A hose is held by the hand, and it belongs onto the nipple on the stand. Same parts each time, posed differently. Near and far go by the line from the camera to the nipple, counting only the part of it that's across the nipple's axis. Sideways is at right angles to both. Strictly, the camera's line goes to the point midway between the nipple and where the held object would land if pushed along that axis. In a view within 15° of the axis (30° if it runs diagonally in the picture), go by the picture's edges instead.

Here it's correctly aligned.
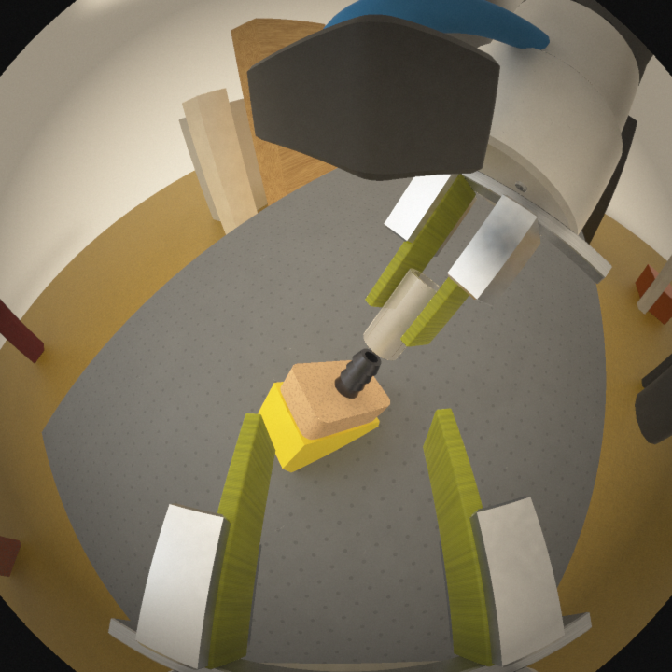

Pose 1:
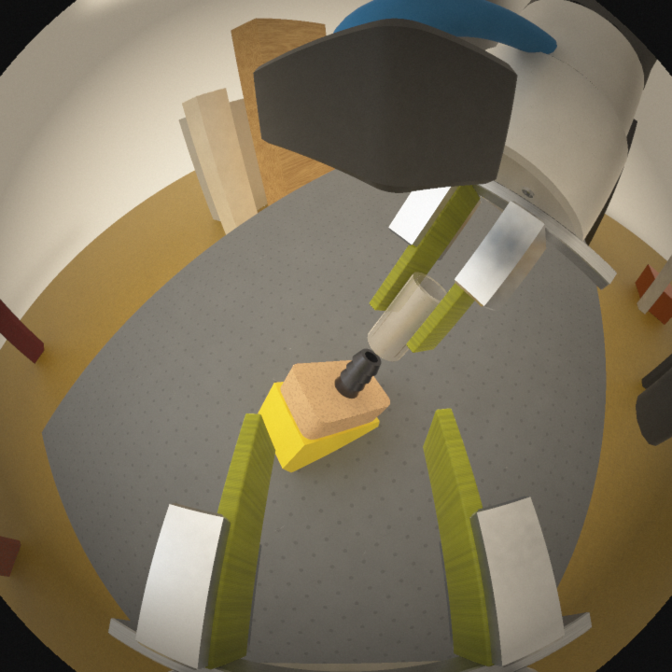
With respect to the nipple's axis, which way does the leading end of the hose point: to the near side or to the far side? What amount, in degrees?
Far side, 11 degrees
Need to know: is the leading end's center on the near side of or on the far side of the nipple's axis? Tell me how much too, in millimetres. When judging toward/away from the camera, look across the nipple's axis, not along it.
Far side, 3.2 mm
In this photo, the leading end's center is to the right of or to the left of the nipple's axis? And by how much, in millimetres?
Right, 1.7 mm
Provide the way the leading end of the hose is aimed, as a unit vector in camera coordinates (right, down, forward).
[-0.41, 0.63, 0.66]
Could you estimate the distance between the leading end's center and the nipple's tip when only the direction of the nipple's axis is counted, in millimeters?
9.2 mm

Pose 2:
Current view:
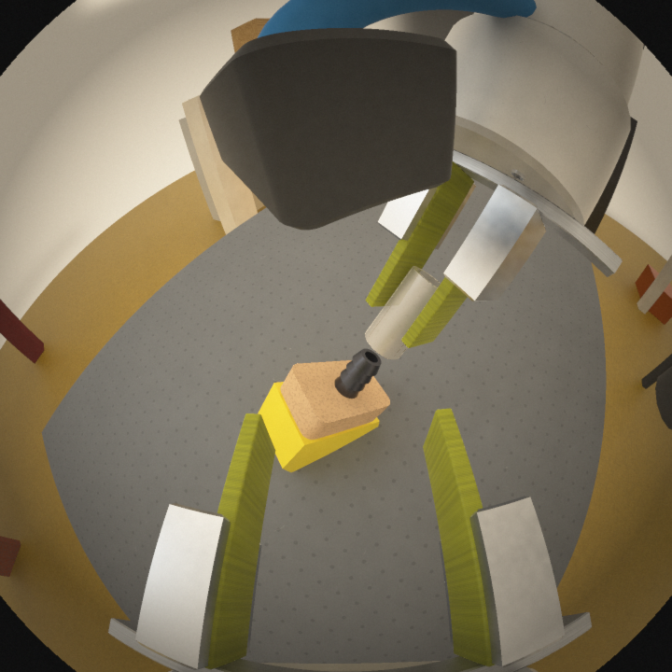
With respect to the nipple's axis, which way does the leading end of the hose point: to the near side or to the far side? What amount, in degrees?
0 degrees
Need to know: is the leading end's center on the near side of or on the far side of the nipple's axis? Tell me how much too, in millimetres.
Near side, 1.7 mm
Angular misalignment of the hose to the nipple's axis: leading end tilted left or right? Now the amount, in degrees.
0 degrees
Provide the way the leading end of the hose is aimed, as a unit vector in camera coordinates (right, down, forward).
[-0.48, 0.72, 0.51]
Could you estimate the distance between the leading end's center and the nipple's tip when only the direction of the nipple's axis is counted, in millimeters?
10.9 mm

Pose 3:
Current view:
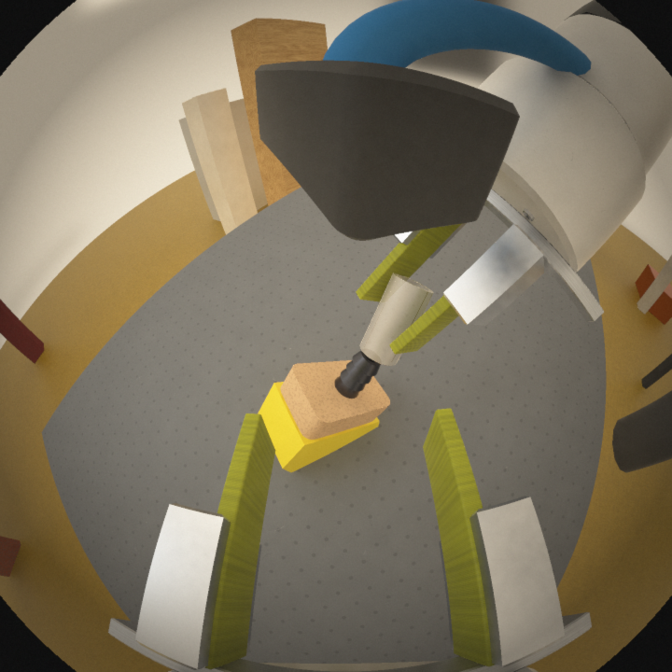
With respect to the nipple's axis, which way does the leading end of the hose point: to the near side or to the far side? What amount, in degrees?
Near side, 4 degrees
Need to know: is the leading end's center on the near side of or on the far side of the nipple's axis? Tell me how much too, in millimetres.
Near side, 0.3 mm
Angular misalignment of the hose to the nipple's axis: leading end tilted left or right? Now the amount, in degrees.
Right, 11 degrees
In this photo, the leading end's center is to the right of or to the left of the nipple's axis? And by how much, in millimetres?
Right, 1.8 mm
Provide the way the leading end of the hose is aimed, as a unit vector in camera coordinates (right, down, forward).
[-0.36, 0.84, 0.40]
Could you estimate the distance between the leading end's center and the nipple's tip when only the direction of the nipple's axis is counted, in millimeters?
4.5 mm

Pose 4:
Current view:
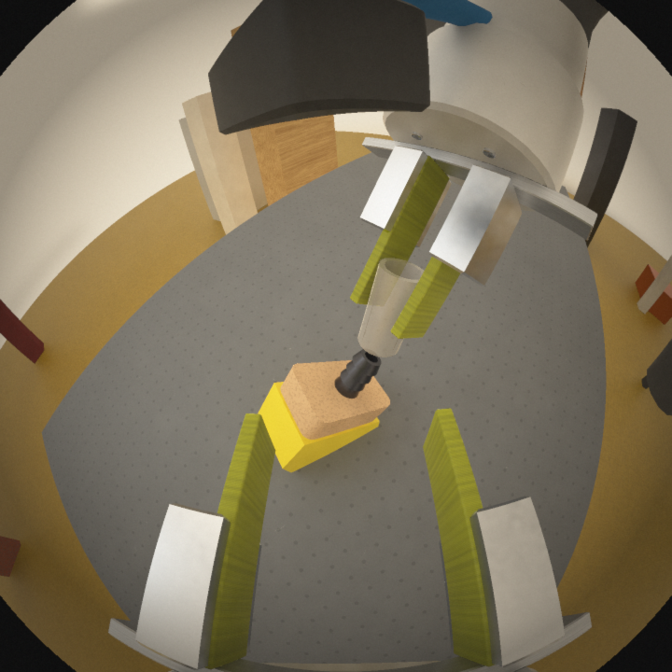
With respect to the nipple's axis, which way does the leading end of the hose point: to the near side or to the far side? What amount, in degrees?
Far side, 14 degrees
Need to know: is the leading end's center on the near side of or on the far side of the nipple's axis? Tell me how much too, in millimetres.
Near side, 3.6 mm
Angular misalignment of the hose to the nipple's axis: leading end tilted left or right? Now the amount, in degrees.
Right, 14 degrees
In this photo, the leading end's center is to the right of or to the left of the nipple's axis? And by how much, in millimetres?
Left, 1.8 mm
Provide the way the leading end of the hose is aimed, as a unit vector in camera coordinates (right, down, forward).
[-0.17, 0.75, 0.64]
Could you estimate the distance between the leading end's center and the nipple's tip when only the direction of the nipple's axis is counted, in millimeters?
11.4 mm

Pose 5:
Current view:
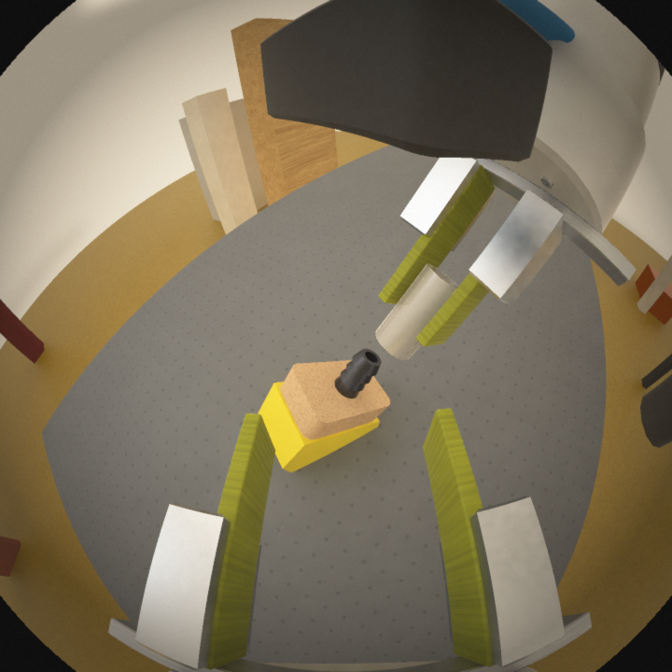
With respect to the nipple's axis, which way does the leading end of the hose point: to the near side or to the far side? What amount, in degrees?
Far side, 1 degree
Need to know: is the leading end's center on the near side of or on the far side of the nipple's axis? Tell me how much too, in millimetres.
Near side, 3.6 mm
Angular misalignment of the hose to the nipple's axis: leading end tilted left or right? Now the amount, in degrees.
Left, 1 degree
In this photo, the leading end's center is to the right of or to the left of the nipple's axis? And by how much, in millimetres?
Right, 4.6 mm
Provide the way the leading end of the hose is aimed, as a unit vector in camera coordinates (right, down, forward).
[-0.48, 0.70, 0.52]
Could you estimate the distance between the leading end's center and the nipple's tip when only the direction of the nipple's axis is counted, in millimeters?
15.9 mm

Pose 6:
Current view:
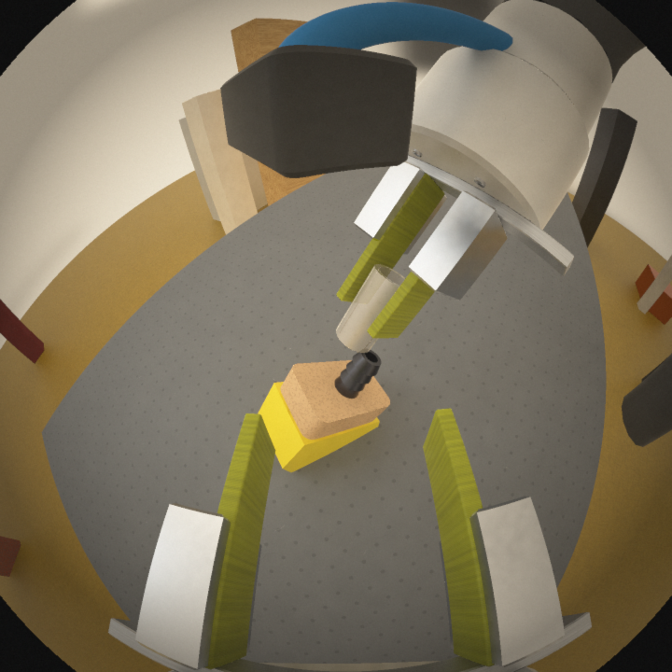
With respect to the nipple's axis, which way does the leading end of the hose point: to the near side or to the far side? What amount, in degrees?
Far side, 3 degrees
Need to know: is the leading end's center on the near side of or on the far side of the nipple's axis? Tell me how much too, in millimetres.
Far side, 3.1 mm
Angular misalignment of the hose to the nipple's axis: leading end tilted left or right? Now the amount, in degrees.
Right, 1 degree
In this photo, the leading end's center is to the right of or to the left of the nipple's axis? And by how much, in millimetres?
Left, 14.0 mm
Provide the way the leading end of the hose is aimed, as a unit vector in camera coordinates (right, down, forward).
[-0.44, 0.72, 0.54]
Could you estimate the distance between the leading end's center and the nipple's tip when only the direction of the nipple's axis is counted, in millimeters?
0.7 mm

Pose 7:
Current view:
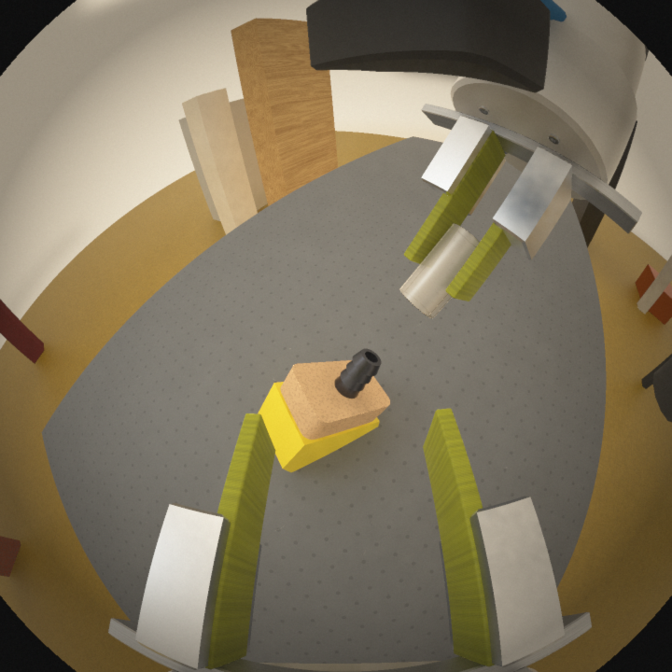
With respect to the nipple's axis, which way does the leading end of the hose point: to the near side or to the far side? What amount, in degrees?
Near side, 6 degrees
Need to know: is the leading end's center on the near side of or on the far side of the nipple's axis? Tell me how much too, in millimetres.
Far side, 2.7 mm
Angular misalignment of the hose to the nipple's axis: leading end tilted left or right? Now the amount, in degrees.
Left, 4 degrees
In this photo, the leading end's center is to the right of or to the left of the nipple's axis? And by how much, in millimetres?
Right, 1.3 mm
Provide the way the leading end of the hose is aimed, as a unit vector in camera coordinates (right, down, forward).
[-0.57, 0.71, 0.42]
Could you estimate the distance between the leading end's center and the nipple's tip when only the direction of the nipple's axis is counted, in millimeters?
38.2 mm
